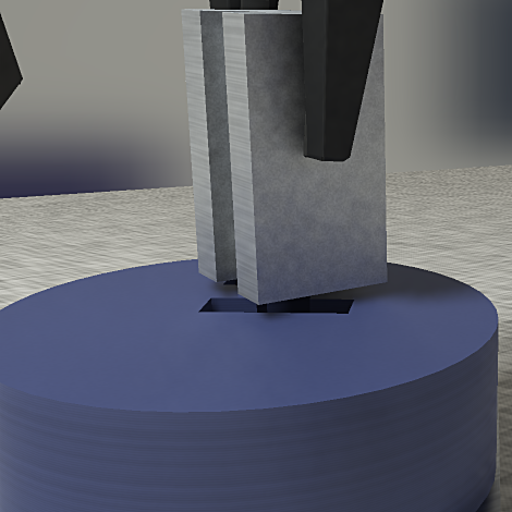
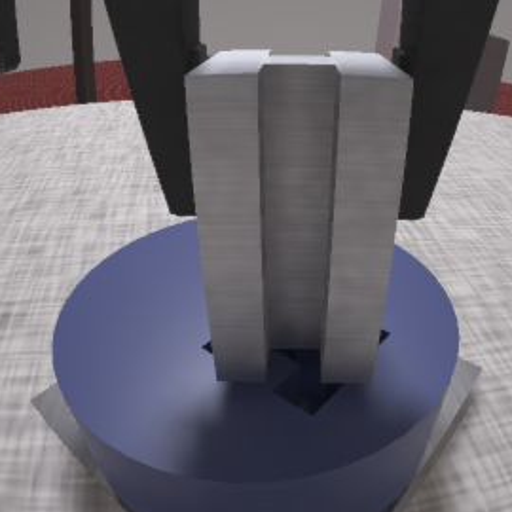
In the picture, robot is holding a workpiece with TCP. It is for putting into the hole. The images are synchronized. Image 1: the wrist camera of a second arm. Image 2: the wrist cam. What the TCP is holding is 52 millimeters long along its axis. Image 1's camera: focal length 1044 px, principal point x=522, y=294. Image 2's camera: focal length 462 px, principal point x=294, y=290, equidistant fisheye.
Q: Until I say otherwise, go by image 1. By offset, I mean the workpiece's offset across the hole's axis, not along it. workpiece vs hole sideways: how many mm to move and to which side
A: 1.1 mm, left
